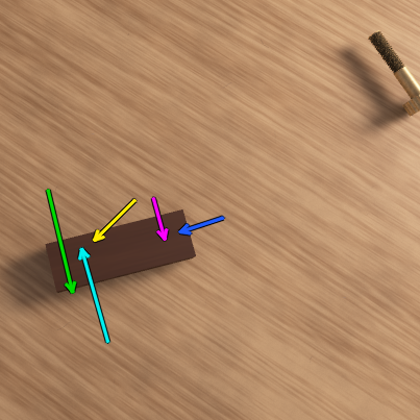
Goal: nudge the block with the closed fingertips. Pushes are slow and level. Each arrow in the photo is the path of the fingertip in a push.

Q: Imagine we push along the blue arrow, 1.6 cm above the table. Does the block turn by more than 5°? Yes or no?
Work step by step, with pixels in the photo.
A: The push goes from (222, 217) to (180, 231).
In the photo, it goes mostly left.
The center of mass is at (120, 251).
The push's line passes through the center of mass.
Pushing left, through the center of mass, slides it with almost no turn.
Answer: No
